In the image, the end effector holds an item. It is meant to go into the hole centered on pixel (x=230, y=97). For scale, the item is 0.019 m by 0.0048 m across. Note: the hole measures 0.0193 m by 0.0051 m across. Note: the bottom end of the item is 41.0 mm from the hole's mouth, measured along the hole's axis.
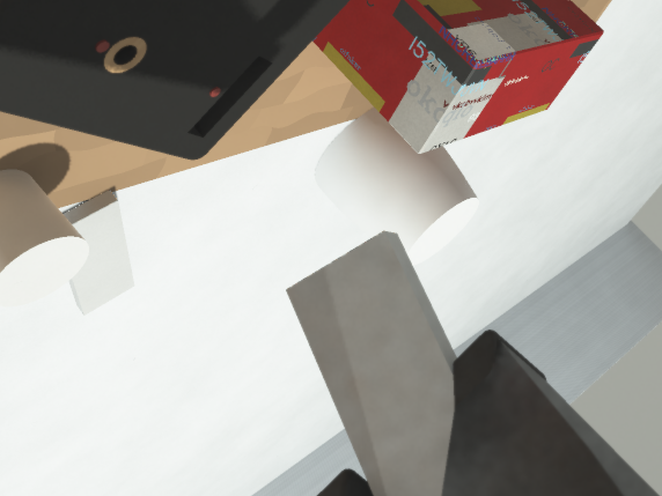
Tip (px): (340, 260)
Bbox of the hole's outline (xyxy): [187, 55, 272, 137]
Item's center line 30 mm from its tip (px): (422, 441)
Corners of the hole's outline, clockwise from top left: (258, 55), (272, 63), (203, 137), (187, 132)
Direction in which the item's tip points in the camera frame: [-0.43, -0.86, 0.29]
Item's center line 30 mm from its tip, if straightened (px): (468, 409)
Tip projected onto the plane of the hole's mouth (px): (192, 86)
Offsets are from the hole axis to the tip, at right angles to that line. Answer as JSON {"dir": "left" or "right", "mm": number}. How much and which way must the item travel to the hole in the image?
{"dir": "right", "mm": 3.8}
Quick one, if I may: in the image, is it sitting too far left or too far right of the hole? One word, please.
left
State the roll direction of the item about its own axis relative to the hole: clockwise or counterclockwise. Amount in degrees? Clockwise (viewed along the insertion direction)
Counterclockwise, 2°
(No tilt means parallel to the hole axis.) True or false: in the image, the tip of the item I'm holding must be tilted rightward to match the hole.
False
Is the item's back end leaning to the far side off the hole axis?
Yes
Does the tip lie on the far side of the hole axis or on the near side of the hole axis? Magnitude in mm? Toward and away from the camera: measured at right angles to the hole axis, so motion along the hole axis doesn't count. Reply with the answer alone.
Near side, 10.9 mm
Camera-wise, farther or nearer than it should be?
Nearer
